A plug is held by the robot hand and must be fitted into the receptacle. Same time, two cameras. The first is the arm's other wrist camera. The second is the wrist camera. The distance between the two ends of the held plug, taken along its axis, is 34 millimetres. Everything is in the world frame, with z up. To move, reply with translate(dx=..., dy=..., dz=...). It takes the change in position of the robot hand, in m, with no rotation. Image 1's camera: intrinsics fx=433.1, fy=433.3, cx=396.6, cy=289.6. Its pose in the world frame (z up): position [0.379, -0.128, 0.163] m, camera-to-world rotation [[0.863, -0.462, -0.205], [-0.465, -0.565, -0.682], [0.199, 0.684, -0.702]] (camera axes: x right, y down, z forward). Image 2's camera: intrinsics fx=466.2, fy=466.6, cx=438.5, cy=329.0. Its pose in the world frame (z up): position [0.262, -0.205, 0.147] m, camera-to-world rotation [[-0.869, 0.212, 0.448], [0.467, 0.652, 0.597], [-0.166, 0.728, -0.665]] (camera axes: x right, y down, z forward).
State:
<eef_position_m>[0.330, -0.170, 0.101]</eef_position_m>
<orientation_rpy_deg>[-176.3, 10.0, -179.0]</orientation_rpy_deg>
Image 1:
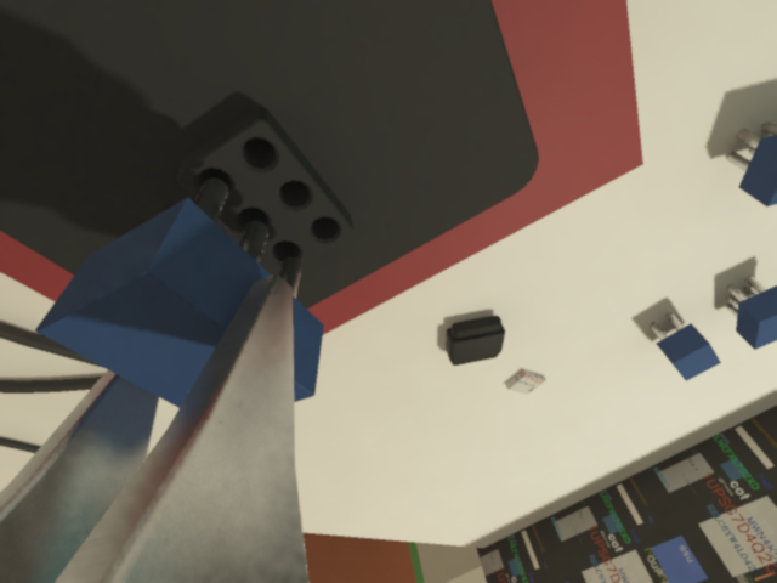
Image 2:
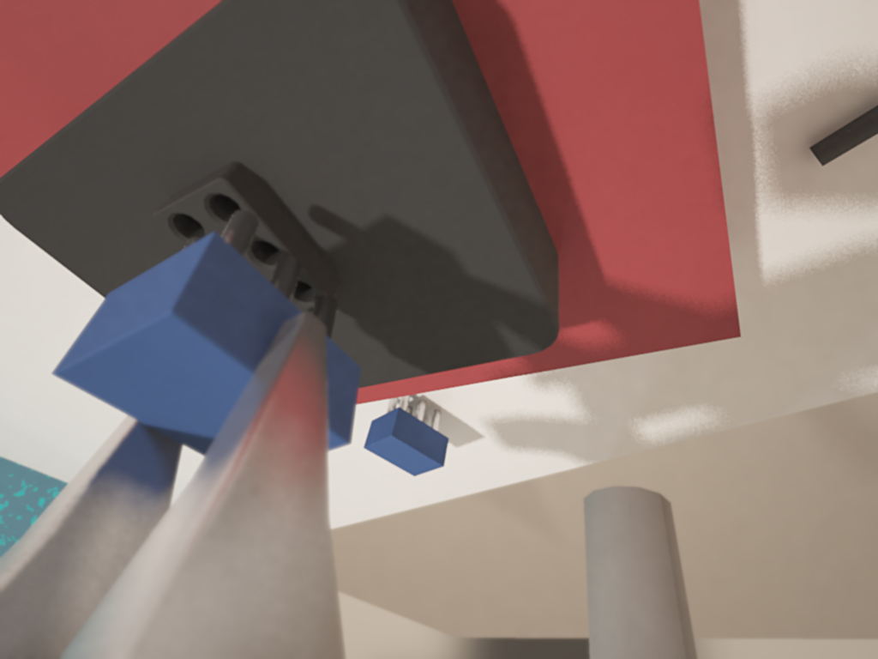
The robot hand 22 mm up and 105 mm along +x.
translate(dx=0.105, dy=0.000, dz=0.022)
